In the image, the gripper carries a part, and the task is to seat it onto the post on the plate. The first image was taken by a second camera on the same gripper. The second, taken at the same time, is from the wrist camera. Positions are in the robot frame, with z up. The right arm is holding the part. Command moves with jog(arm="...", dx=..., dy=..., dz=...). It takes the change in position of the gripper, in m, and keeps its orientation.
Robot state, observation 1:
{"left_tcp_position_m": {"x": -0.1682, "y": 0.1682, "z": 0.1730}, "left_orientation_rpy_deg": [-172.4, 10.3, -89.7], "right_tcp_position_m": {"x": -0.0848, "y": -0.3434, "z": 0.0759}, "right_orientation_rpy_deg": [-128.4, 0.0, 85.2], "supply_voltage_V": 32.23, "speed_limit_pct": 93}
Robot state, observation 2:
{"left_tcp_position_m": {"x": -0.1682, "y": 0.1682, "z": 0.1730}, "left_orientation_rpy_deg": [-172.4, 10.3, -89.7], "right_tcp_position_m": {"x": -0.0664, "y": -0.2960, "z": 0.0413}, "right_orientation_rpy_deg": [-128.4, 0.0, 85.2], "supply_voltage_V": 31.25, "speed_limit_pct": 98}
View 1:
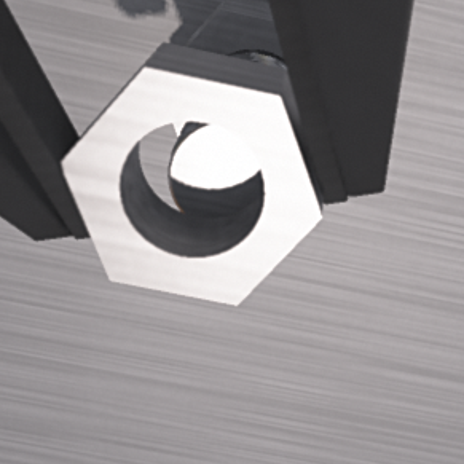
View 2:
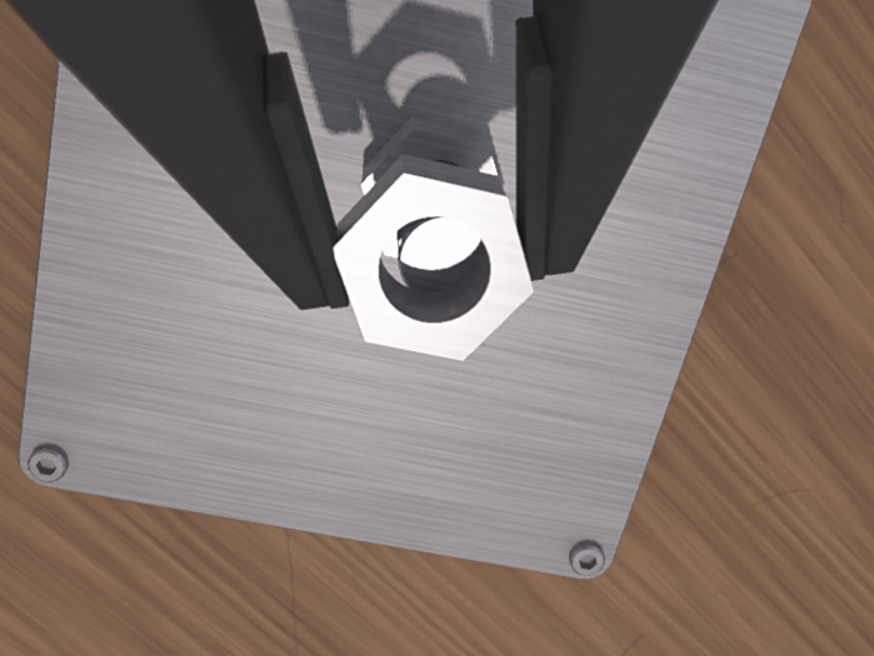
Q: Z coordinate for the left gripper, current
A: 0.1730 m
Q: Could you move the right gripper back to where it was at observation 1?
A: jog(arm="right", dx=-0.0184, dy=-0.0474, dz=0.0346)
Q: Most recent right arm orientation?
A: [-128.4, 0.0, 85.2]
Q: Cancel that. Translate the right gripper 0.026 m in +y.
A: jog(arm="right", dx=0.0000, dy=0.0260, dz=0.0000)
